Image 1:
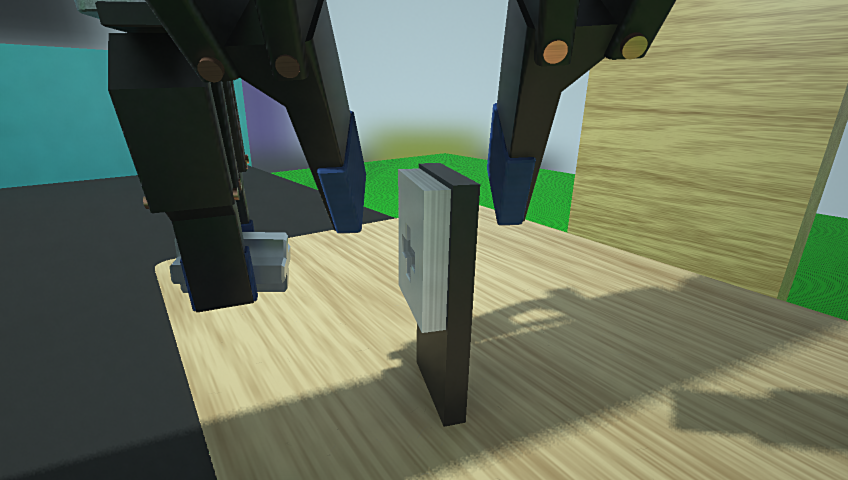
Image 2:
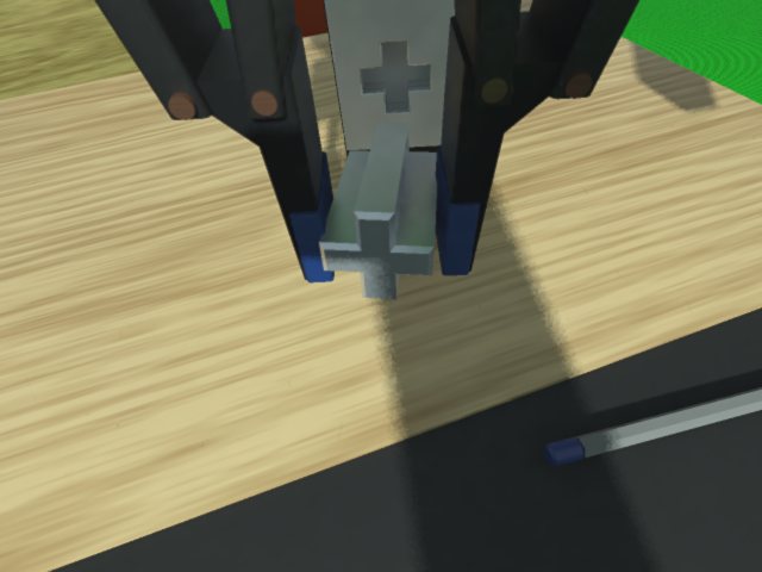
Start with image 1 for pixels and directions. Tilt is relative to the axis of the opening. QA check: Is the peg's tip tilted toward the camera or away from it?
The tip is tilted 3° toward the camera.
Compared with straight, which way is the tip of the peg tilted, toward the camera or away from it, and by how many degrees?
Toward the camera, 3°
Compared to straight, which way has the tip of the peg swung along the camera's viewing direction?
Toward the camera
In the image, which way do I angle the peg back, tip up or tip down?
Tip up
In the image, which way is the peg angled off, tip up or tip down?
Tip down
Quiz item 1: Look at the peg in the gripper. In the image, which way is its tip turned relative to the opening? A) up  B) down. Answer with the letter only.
B
